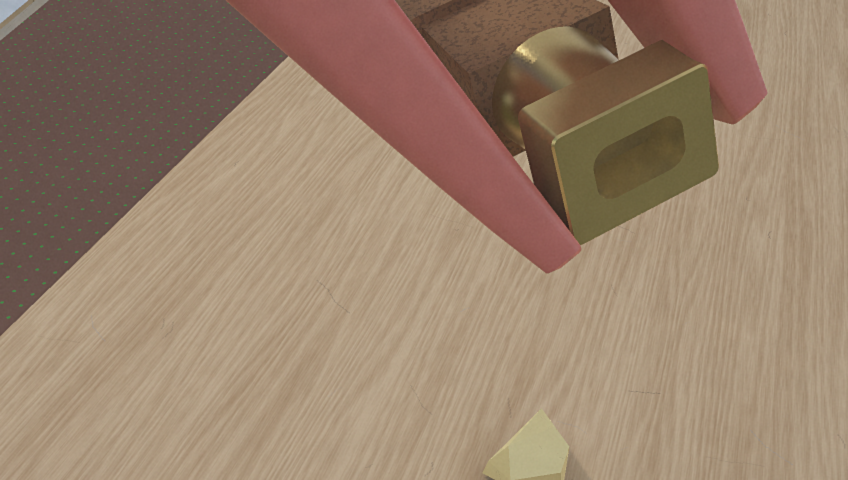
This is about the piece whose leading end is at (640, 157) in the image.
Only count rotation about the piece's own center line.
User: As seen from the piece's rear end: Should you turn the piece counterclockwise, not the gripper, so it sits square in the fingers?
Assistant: no
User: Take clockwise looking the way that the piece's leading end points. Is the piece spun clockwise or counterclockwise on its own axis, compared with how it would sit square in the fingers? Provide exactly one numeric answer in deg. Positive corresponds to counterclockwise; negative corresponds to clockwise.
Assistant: 17
